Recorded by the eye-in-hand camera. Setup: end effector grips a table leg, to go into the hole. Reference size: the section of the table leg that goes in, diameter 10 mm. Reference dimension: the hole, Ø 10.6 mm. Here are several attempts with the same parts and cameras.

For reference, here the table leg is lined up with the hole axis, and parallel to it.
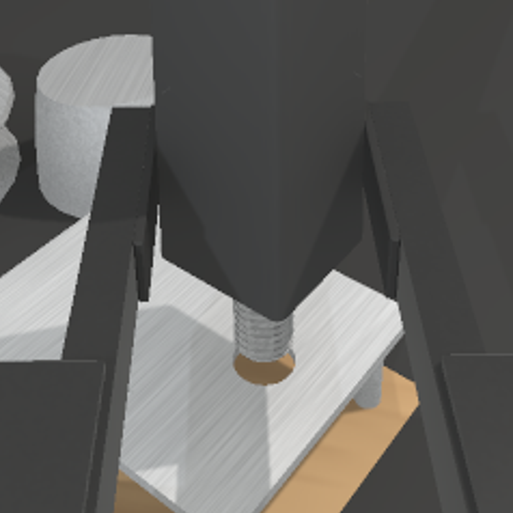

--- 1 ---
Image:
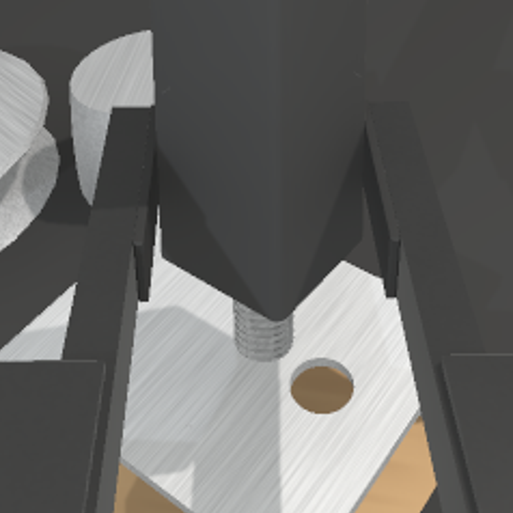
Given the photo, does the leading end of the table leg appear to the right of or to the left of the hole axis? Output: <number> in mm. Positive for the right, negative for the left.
-8.8
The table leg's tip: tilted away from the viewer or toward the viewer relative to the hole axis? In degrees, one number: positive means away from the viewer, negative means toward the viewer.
-4.0
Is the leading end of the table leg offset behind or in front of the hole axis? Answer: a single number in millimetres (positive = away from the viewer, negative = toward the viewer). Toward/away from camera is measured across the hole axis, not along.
4.6
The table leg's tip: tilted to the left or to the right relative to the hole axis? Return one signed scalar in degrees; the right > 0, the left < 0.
-4.0
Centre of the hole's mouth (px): (321, 385)
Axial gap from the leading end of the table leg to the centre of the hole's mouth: 6.4 mm

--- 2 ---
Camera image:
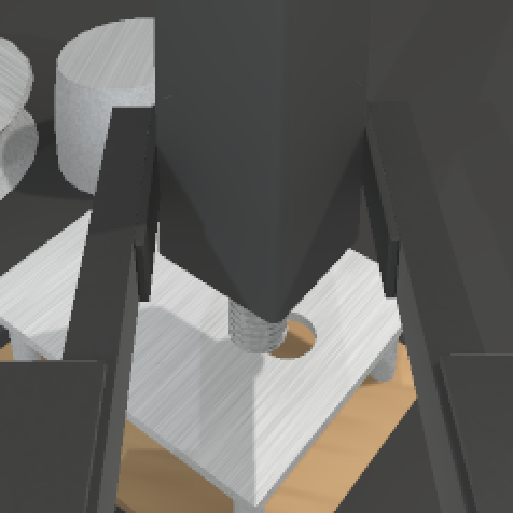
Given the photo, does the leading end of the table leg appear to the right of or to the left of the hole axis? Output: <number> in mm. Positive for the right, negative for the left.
-4.9
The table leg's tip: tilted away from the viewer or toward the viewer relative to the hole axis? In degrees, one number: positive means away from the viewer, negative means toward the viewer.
2.1
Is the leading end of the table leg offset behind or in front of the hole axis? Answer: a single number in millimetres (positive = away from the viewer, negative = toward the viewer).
-4.8
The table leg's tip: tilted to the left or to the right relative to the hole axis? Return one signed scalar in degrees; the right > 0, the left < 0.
-0.9
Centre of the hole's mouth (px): (286, 334)
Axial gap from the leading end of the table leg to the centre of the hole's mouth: 6.1 mm

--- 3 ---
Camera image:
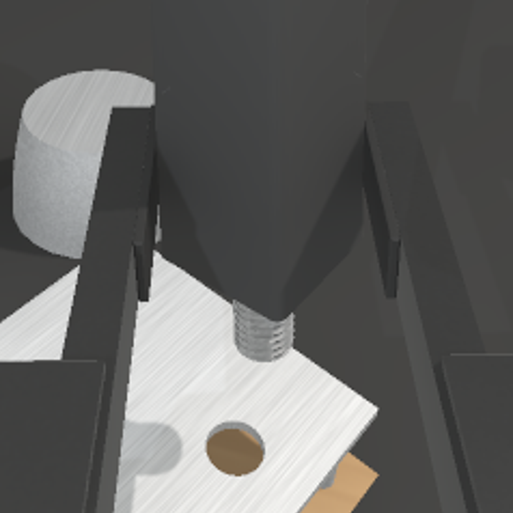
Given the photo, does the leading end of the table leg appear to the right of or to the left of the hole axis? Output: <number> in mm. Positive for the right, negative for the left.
1.7
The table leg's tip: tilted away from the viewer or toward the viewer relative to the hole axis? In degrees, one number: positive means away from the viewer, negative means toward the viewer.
-1.7
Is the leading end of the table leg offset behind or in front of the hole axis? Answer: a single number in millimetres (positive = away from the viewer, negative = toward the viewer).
2.6
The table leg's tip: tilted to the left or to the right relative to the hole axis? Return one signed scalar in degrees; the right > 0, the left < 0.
7.6
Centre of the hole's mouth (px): (235, 447)
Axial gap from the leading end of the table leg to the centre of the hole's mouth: 25.5 mm

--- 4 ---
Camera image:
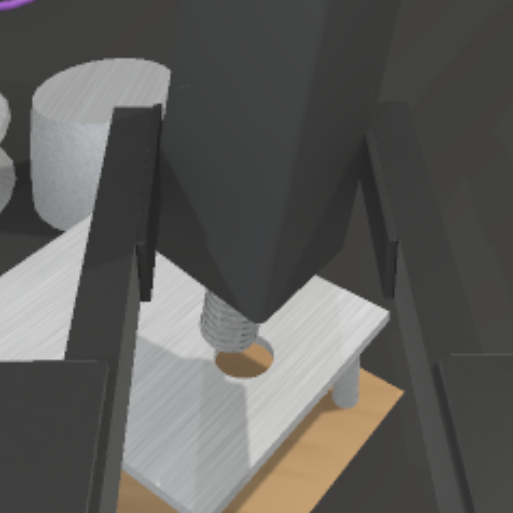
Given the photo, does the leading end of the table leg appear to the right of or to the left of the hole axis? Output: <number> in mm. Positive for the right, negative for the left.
-2.5
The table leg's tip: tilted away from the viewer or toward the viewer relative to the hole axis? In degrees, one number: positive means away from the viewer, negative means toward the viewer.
6.5
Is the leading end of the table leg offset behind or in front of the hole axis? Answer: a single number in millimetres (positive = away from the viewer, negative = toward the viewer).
-3.8
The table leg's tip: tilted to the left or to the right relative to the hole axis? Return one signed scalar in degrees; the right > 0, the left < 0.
-9.0
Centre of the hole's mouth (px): (243, 355)
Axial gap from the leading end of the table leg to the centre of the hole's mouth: 9.5 mm

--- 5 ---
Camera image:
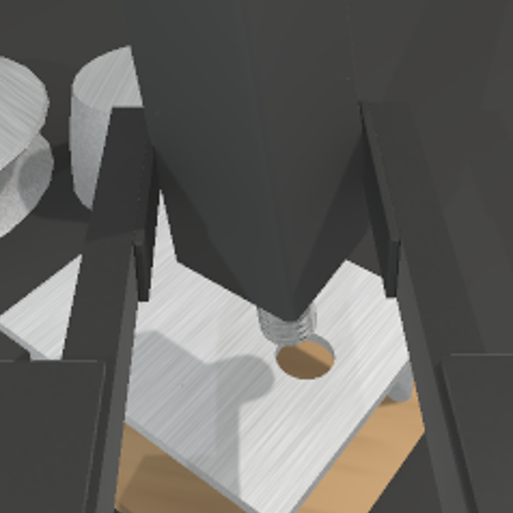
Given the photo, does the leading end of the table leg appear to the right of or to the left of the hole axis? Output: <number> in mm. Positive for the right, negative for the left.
-2.9
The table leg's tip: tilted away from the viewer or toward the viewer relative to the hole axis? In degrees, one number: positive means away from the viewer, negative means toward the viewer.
6.6
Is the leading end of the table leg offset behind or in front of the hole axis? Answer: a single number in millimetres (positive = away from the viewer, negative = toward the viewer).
-3.1
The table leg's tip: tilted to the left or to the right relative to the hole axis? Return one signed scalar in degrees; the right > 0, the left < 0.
6.2
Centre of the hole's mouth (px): (304, 355)
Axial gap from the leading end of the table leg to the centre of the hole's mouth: 11.1 mm

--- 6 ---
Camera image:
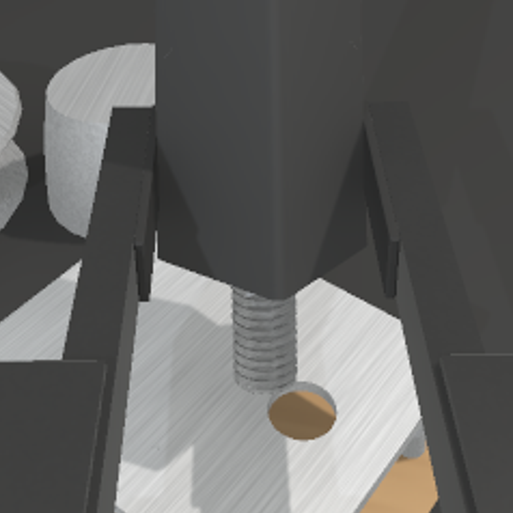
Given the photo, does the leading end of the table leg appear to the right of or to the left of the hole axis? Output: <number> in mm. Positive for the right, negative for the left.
-5.6
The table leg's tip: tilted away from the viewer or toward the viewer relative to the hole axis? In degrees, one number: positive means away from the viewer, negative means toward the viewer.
-18.1
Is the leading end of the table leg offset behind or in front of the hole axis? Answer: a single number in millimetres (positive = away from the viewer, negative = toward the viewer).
2.3
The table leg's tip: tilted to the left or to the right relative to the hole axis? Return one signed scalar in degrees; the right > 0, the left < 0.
0.9
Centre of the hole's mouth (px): (302, 409)
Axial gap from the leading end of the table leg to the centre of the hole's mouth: 4.1 mm

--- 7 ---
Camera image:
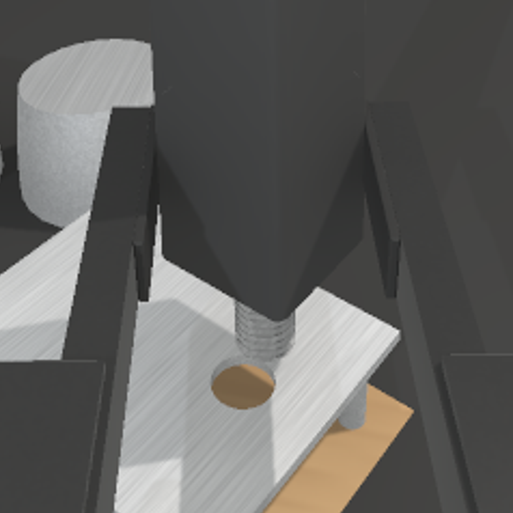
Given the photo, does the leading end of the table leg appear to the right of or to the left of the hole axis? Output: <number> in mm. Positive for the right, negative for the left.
3.8
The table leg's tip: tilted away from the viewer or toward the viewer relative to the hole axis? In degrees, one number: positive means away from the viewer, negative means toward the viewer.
-0.3
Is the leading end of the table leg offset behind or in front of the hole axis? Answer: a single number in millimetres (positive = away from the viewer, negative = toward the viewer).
5.4
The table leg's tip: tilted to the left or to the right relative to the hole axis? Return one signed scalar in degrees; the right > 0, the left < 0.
0.4
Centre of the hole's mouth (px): (243, 381)
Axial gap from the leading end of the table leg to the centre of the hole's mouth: 3.4 mm
